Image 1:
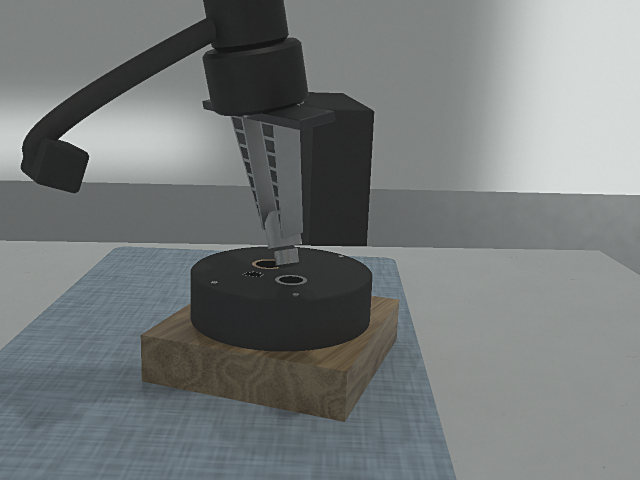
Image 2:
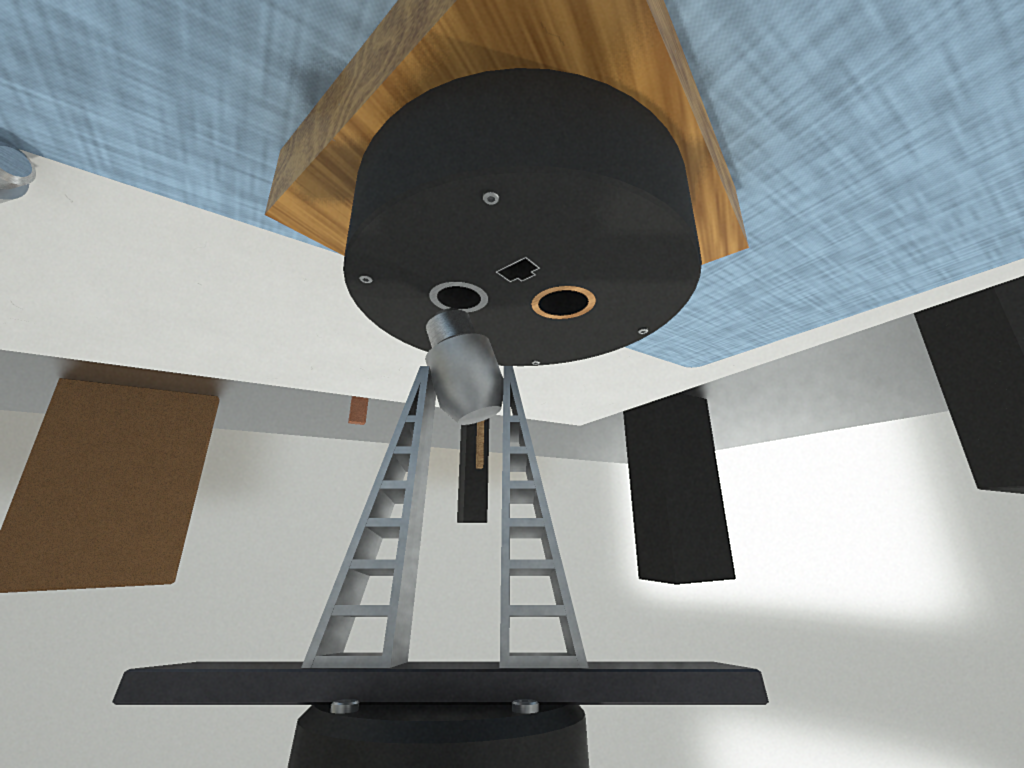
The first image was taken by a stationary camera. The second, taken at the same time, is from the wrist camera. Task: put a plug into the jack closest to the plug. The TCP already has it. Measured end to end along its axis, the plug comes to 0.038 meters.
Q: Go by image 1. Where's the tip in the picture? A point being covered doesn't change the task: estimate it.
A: [288, 267]

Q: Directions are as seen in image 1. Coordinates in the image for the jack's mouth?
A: [291, 279]

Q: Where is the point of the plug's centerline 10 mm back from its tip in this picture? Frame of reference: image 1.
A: [285, 252]

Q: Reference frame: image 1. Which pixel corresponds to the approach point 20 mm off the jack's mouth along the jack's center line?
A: [291, 251]

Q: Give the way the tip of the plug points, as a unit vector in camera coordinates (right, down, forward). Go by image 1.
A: [0.14, 0.99, -0.04]

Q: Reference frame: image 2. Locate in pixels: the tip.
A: [446, 317]

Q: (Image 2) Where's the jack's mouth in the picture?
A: [459, 298]

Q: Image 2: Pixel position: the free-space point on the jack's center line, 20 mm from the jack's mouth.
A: [456, 347]

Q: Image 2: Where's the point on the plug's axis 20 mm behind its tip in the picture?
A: [463, 366]

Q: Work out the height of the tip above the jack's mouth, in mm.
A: 10.6

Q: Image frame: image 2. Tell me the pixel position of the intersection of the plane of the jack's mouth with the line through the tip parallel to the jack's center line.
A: [447, 291]

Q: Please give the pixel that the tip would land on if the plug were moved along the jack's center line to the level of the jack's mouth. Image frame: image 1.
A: [287, 282]

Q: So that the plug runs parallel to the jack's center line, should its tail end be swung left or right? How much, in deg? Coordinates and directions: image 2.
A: 19 degrees left

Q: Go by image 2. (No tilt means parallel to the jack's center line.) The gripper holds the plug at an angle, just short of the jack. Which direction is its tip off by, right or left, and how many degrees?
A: Left, 19 degrees

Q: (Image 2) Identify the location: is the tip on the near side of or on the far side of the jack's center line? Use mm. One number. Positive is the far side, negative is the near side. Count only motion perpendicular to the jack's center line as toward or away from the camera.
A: -4.1

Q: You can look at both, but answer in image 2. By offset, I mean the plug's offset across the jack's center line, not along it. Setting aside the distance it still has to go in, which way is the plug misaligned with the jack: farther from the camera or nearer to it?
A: Nearer

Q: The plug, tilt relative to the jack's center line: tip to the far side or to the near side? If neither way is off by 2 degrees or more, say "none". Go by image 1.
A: Near side

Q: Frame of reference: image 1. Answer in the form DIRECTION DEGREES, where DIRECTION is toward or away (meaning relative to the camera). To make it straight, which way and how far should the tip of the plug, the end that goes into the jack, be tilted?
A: away 17
